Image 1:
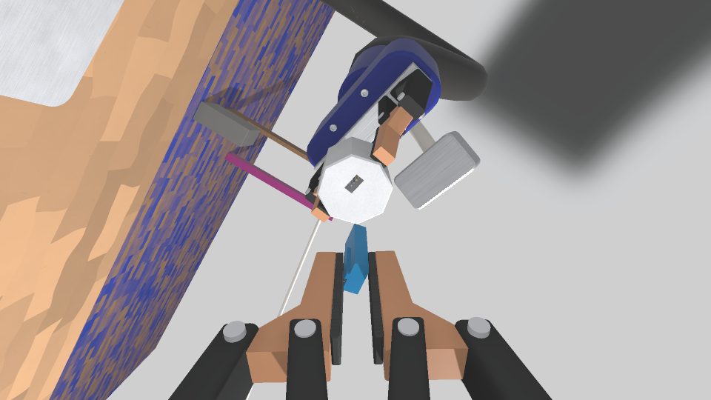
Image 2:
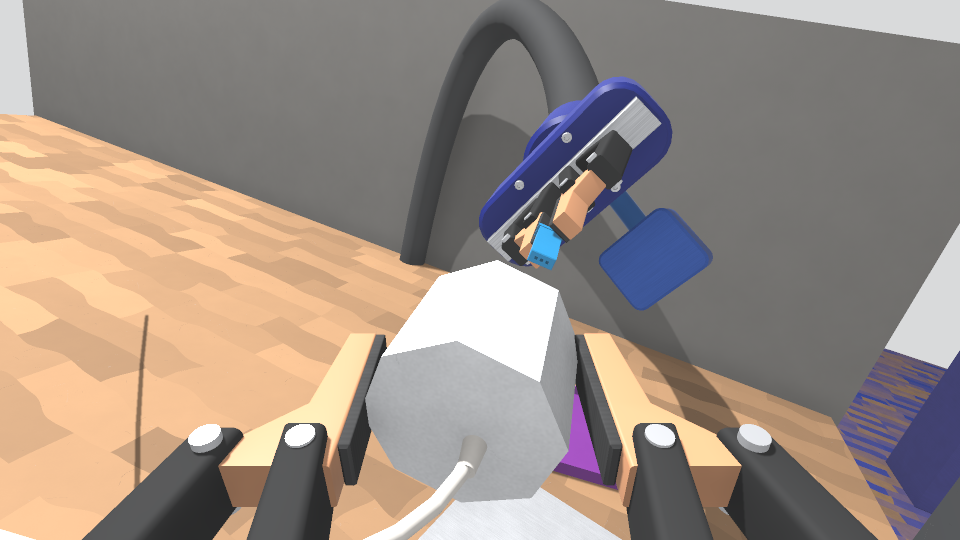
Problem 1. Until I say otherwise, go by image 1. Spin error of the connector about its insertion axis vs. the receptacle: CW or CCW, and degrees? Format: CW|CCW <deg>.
CCW 19
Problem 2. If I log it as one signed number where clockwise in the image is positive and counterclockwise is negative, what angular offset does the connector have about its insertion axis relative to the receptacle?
-19°
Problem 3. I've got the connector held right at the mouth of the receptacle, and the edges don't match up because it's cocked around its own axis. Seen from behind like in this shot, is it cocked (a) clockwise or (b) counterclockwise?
b
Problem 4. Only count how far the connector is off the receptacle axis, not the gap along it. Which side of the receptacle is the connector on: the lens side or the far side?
the lens side
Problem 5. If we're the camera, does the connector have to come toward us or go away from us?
away from us
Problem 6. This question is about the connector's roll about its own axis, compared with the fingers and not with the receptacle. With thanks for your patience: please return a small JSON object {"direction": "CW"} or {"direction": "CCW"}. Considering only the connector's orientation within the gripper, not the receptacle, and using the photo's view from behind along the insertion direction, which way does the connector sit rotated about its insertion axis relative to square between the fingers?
{"direction": "CW"}
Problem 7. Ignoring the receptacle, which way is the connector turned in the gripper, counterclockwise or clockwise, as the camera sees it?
It's turned clockwise in the gripper.
